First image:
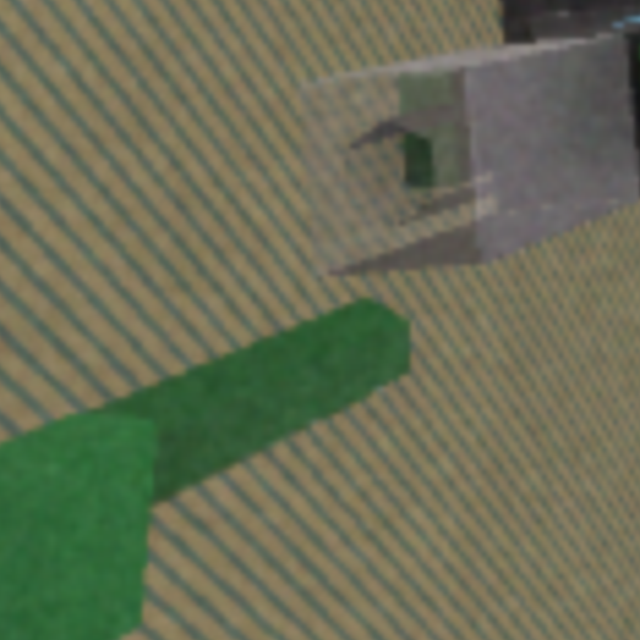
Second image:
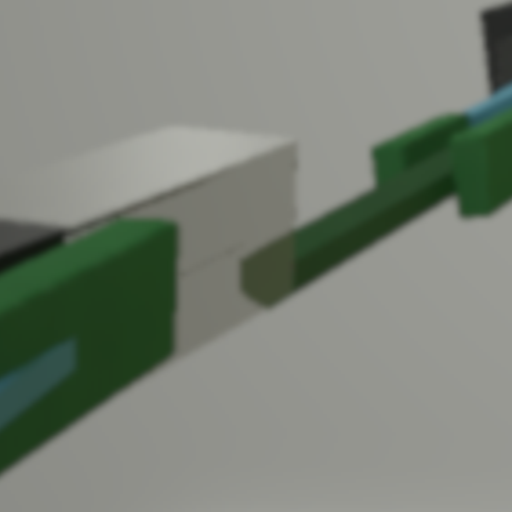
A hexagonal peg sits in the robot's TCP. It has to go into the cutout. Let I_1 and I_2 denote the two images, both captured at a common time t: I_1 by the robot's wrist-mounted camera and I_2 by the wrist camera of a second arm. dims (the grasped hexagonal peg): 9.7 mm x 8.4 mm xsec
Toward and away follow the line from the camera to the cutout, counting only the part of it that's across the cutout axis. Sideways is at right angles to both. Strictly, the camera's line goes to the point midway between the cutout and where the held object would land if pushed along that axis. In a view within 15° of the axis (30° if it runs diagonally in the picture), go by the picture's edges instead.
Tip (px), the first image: [367, 346]
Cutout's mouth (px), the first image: [389, 173]
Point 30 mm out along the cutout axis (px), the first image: [151, 242]
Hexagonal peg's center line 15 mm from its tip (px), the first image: [255, 398]
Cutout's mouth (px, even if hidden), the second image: [233, 208]
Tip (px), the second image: [266, 277]
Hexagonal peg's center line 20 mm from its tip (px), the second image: [357, 225]
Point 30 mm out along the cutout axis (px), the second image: [385, 142]
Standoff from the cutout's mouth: 12.0 mm
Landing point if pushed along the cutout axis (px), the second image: [197, 314]
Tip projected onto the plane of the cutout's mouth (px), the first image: [447, 311]
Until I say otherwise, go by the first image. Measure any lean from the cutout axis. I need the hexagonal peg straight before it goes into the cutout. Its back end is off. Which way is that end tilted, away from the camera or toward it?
Toward the camera.
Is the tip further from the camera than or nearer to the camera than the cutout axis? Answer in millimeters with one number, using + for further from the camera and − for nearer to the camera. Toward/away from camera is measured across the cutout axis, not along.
-1.1
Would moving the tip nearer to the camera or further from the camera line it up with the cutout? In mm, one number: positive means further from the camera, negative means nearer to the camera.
1.1
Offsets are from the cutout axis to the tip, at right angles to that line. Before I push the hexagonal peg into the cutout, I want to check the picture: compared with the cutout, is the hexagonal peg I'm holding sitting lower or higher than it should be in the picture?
lower
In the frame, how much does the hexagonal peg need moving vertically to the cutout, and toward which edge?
15.4 mm, toward the top edge
